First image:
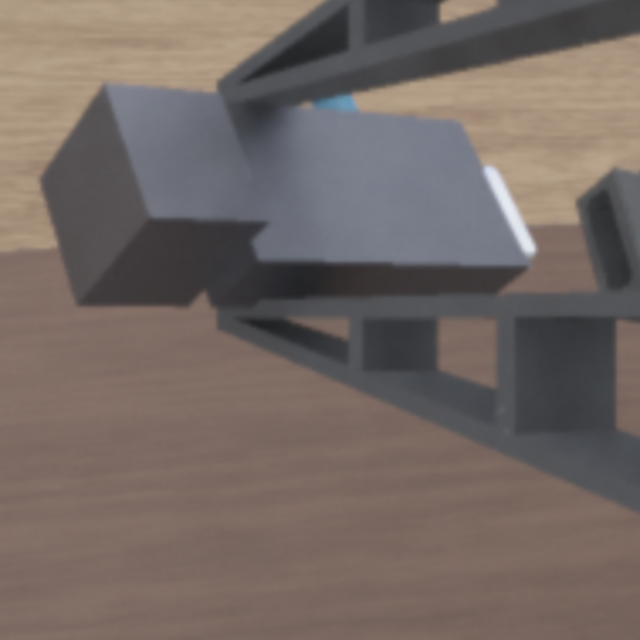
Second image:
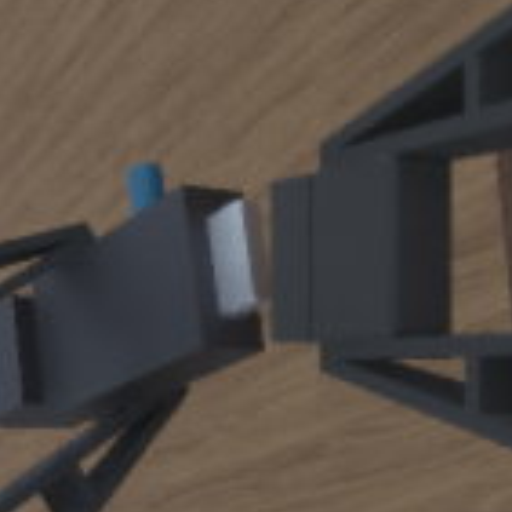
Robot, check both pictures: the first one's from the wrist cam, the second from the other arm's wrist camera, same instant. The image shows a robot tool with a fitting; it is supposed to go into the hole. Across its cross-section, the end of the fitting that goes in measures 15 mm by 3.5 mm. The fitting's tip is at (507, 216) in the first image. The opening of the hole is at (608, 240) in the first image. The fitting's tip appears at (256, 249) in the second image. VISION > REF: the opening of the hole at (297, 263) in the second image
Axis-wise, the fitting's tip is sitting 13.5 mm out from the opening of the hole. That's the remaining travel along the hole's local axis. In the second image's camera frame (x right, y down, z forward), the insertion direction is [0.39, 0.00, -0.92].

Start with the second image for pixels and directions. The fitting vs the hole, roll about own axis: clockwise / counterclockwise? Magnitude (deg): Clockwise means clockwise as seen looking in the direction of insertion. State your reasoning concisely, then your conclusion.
Across its tip, its midline runs from (249, 200) to (263, 299)
Matched to the hole, that would run from (248, 200) to (264, 299)
So it's rolled about 1° counterclockwise
Answer: counterclockwise, 1°
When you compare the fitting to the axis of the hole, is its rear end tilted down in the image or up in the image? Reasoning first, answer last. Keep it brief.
Tip at (256, 249)
50 mm back along its center line: (70, 349)
If it were straight, that would be at (91, 275)
The difference has a component of 69.6 px down in the image
At about 5.93 px/mm, that's 69.6 / 5.93 = 11.7 mm
Its rear end leans asin(11.7 / 50) = 14° that way, so its tip points up in the image
Answer: down
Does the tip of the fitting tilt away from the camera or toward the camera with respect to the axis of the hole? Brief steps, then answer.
Tip at (256, 249)
50 mm back along its center line: (70, 349)
If it were straight, that would be at (91, 275)
The difference has a component of 36.2 px toward the camera
At about 5.32 px/mm, that's 36.2 / 5.32 = 6.8 mm
Its rear end leans asin(6.8 / 50) = 8° that way, so its tip points away from the camera
Answer: away
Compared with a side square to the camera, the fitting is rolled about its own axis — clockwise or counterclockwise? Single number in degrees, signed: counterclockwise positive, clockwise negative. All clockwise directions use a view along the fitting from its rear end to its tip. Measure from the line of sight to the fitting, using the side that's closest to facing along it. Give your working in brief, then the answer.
Across its tip, its midline runs from (249, 200) to (263, 299)
Square to the camera, that would run from (231, 203) to (281, 295)
So it's rolled about 26° counterclockwise
Answer: 26
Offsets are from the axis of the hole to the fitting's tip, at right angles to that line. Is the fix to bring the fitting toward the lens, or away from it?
Toward the lens, 3.3 mm.
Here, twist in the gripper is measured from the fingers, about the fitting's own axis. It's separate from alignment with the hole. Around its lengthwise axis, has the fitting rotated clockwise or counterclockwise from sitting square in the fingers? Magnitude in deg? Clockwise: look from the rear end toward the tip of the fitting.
counterclockwise, 31°
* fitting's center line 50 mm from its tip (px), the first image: (213, 202)
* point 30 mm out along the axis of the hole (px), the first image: (418, 199)
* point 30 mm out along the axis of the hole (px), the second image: (177, 279)
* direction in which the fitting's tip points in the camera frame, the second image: [0.46, -0.25, -0.85]
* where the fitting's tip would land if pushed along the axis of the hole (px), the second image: (315, 240)
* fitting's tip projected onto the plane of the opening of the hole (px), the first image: (590, 234)
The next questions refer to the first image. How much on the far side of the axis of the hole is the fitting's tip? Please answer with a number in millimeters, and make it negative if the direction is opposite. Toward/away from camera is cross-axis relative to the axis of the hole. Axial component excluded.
4.2
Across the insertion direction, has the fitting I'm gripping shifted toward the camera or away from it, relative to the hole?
It has shifted away from the camera.
